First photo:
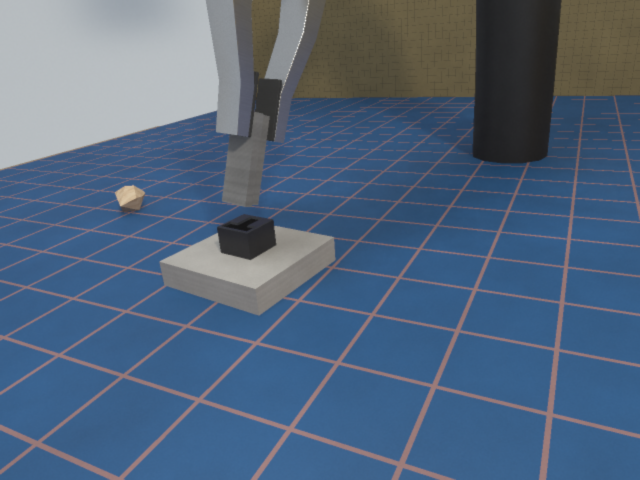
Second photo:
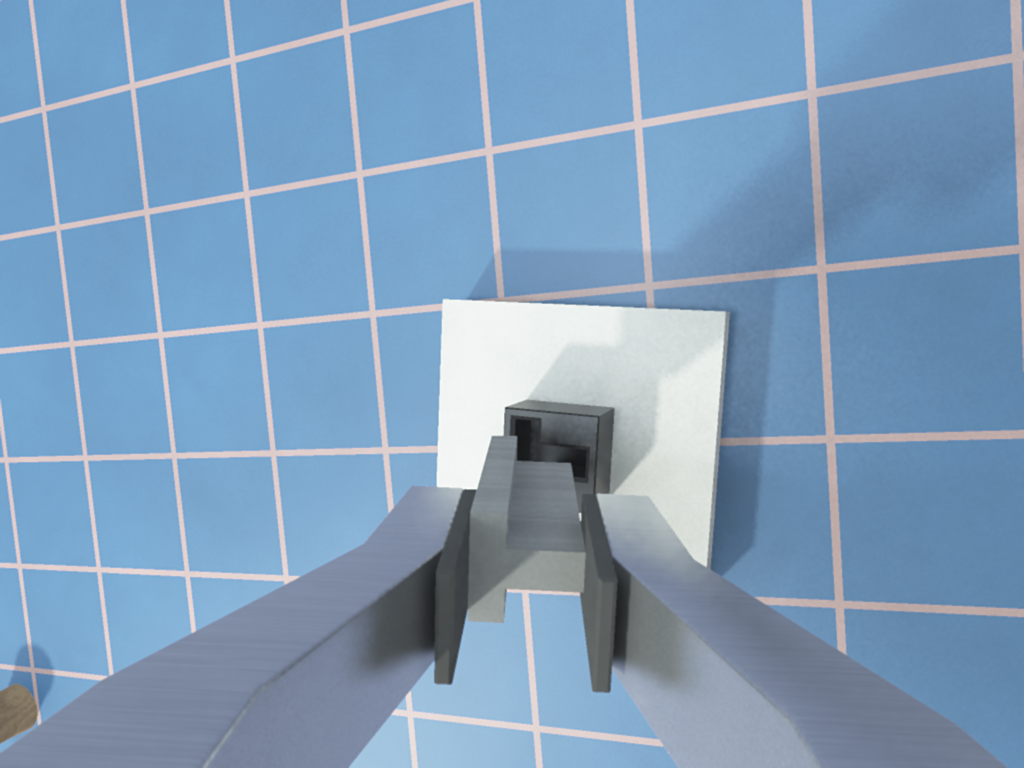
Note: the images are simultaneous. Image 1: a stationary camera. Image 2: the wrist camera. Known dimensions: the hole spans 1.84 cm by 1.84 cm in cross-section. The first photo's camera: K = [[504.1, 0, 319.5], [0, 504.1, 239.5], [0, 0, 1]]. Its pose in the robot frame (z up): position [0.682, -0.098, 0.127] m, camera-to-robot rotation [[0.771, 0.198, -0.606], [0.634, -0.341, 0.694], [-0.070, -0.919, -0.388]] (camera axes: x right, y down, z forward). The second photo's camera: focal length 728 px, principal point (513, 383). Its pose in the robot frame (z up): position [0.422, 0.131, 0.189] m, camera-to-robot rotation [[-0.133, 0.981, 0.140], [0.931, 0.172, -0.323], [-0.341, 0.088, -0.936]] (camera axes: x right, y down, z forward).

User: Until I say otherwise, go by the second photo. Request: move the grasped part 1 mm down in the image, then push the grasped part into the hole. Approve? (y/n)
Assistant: No. That move goes the wrong way. Tilt the grasped part's back end 18° left and 4° up in the image, pivoting on its tip. Shift the grasped part 1 mm up in the image. Then push it straight in.
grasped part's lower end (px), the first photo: (243, 204)
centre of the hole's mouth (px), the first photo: (245, 222)
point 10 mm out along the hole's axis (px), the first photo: (243, 207)
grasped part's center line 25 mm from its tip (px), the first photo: (249, 161)
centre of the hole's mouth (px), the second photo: (548, 460)
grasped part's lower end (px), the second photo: (530, 475)
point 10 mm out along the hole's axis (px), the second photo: (535, 468)
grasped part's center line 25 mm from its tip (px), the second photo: (528, 512)
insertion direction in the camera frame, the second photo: [0.34, -0.09, 0.94]
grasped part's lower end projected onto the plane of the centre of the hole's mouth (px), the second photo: (546, 465)
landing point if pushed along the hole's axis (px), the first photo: (246, 223)
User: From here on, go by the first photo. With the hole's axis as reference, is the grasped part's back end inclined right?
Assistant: yes
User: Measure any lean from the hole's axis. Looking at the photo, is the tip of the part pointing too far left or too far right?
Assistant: It's pointing too far left.
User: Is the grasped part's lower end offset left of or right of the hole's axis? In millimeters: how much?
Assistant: 1 mm right
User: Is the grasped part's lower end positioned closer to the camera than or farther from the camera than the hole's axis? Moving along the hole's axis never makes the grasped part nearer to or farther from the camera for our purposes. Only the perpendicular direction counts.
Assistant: closer
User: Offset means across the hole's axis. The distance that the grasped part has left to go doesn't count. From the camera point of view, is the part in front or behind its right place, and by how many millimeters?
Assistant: In front, 1 mm
